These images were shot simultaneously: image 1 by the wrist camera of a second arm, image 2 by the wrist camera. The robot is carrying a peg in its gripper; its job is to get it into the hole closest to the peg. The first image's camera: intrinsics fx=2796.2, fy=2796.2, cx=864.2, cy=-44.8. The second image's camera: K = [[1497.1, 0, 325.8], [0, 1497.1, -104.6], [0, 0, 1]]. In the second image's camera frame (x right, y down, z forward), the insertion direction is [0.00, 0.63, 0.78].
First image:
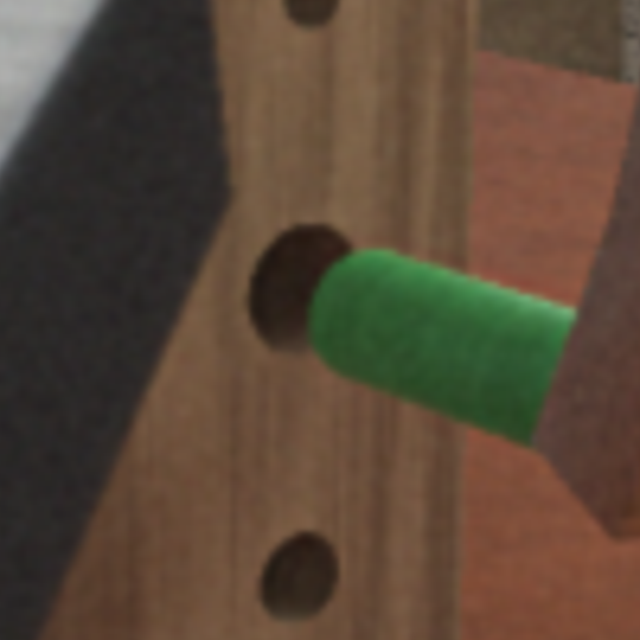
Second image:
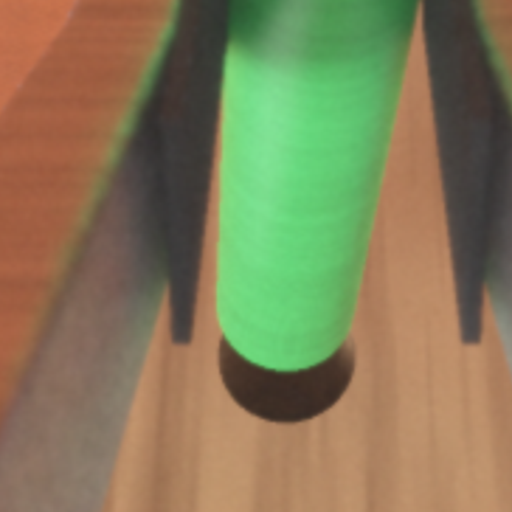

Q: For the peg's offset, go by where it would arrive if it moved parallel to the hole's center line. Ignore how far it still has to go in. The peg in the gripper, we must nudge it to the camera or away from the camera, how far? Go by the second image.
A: To the camera, 0.8 mm.

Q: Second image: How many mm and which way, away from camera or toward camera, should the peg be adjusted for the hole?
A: 0.8 mm toward the camera.

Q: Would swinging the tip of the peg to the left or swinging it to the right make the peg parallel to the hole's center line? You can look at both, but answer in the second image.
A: Right

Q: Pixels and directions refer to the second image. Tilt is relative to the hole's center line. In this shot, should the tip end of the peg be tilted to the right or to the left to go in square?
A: It should be tilted to the right.

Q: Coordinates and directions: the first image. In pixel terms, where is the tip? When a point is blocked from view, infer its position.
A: [359, 312]

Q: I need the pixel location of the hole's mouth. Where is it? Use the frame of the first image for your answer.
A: [305, 289]

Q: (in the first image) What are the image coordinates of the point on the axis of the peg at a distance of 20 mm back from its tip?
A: [453, 345]

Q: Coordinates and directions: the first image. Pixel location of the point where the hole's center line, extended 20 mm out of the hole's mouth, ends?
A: [405, 318]

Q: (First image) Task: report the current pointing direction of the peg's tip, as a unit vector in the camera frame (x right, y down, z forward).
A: [-0.66, -0.09, 0.75]

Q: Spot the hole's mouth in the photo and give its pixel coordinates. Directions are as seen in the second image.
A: [287, 354]

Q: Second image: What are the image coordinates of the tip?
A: [285, 308]

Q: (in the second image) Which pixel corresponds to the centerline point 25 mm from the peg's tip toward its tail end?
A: [297, 204]

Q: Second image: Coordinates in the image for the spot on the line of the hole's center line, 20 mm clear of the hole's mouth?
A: [283, 281]

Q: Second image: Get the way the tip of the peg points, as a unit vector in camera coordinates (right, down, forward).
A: [-0.07, 0.63, 0.78]

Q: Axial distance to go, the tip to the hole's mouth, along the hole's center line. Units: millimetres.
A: 11.0 mm

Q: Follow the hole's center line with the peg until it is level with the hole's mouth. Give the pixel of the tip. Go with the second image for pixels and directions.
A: [287, 347]

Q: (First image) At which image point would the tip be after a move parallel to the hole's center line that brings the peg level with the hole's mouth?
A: [305, 296]

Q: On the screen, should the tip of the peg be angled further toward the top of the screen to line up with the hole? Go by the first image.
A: No
